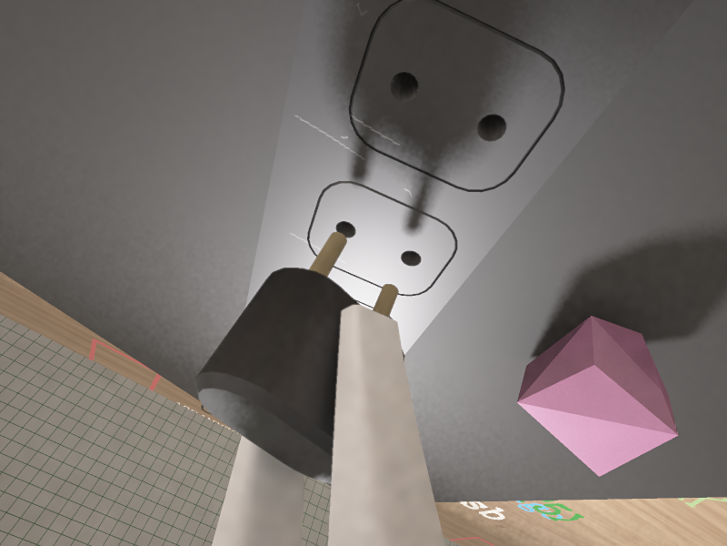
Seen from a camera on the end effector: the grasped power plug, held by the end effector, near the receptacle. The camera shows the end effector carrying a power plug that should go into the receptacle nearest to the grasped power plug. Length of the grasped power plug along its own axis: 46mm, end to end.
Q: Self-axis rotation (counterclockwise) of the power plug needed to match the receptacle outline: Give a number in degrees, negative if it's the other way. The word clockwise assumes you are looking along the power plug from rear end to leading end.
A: 25
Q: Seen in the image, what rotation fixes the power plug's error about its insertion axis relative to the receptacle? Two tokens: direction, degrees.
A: anticlockwise 25
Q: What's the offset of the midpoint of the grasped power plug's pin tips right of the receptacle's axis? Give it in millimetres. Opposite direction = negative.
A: -1.3
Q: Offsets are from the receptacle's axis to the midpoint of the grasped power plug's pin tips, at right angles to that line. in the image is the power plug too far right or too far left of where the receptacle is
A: too far left
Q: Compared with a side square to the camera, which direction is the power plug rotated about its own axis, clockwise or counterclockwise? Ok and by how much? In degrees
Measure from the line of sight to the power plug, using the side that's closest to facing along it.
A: clockwise, 26°
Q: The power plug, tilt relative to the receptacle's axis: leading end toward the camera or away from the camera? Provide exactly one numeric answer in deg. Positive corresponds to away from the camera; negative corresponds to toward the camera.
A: -3
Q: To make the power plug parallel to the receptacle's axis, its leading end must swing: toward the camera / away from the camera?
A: away
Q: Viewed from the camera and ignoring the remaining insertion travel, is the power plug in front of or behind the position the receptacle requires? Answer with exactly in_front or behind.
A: in_front
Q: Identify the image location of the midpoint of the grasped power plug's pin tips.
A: [366, 263]
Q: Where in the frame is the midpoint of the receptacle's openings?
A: [378, 244]
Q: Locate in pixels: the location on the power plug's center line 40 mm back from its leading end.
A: [294, 408]
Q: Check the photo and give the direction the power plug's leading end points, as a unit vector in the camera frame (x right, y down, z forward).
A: [0.33, -0.68, 0.66]
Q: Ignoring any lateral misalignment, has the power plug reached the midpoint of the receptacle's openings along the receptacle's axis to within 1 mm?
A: no
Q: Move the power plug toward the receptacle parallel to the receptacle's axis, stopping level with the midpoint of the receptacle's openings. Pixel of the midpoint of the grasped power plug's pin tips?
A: [374, 240]
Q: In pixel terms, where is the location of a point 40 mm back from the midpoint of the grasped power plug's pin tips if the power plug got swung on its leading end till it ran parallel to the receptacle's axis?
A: [312, 410]
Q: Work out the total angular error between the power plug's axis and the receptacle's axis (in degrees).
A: 6°
